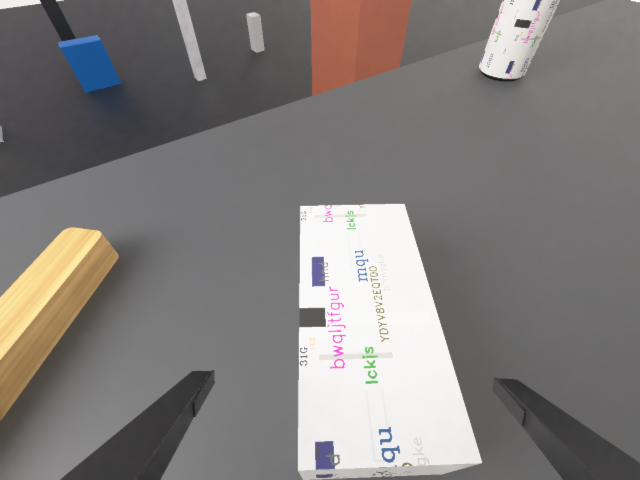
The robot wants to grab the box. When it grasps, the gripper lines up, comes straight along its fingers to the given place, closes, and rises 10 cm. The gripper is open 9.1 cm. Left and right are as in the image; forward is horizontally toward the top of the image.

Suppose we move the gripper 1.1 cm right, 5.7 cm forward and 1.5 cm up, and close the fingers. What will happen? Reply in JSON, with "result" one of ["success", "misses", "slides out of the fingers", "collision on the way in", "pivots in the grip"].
{"result": "misses"}
